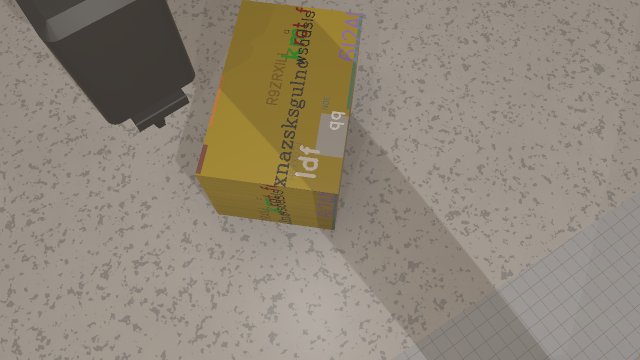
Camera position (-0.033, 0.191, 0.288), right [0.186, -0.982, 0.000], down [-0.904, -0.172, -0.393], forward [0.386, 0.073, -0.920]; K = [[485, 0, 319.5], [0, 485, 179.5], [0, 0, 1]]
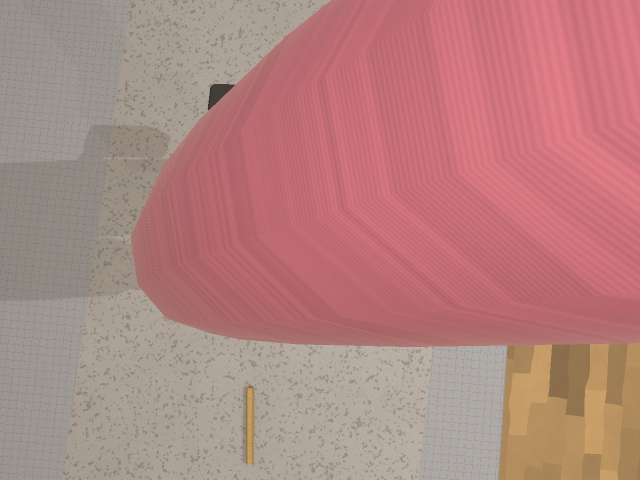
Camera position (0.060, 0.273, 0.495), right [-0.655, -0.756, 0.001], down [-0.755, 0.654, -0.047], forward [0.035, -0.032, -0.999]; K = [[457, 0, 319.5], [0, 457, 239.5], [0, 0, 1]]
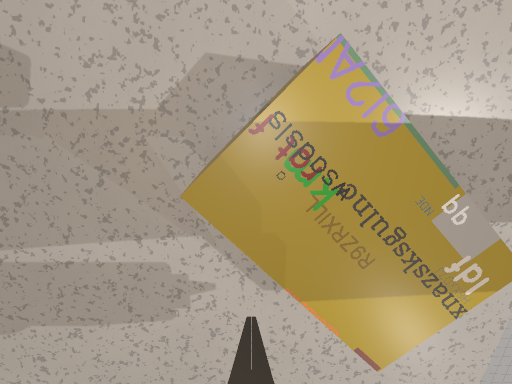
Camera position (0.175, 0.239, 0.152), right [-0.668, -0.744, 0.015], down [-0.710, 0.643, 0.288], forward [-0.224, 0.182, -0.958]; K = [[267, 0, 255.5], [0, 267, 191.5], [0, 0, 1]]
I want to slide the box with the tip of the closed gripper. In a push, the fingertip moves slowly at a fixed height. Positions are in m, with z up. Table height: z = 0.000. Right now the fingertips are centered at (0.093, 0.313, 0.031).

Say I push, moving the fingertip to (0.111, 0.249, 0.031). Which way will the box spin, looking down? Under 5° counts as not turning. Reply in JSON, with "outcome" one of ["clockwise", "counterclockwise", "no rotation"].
{"outcome": "no rotation"}

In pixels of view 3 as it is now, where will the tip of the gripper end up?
(322, 225)

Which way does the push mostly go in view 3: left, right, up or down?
up

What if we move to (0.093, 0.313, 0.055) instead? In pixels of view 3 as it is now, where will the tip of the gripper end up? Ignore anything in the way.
(251, 357)
